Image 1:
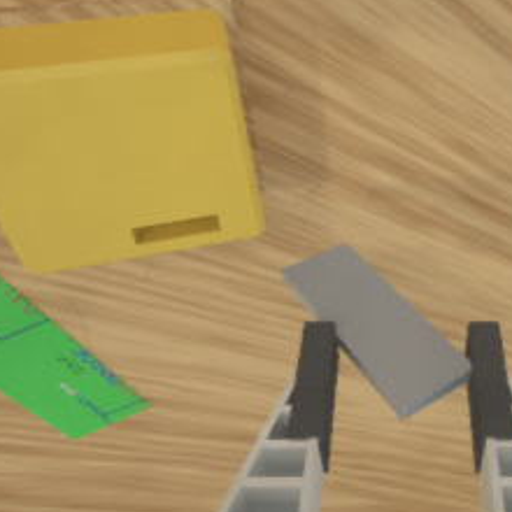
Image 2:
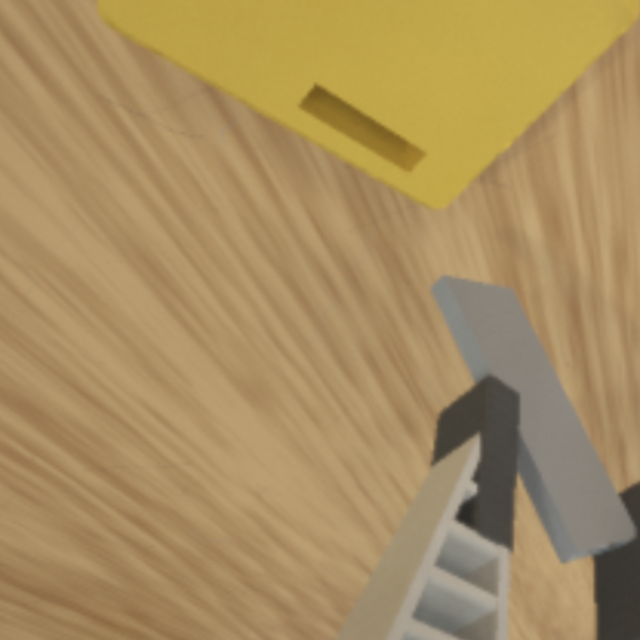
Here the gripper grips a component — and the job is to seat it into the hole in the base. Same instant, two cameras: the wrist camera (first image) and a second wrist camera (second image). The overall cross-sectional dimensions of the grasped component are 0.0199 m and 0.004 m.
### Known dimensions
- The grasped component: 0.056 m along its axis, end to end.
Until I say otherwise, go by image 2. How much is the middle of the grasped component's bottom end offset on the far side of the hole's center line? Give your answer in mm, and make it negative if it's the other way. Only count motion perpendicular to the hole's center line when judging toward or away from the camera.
+32.6
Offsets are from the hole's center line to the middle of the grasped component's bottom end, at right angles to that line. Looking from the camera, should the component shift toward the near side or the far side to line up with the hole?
Near side
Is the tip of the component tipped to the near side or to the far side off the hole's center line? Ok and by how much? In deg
near side, 13°
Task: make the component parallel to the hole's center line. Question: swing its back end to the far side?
no
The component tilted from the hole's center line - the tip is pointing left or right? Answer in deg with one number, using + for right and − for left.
-13
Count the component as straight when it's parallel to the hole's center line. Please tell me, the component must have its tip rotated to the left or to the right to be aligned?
To the right.
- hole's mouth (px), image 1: (176, 229)
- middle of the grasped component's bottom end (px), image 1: (314, 261)
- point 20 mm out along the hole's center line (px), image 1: (180, 280)
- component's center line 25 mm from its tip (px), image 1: (364, 313)
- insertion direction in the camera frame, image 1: [-0.29, -0.67, 0.68]
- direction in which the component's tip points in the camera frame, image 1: [-0.58, -0.56, 0.59]
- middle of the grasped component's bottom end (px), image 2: (472, 287)
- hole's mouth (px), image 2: (365, 131)
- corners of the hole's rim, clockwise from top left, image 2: (315, 82), (427, 153), (409, 173), (297, 106)
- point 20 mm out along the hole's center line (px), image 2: (377, 218)
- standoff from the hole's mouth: 6.7 mm
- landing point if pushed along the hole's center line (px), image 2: (467, 262)
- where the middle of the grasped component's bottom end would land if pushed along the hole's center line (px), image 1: (309, 246)
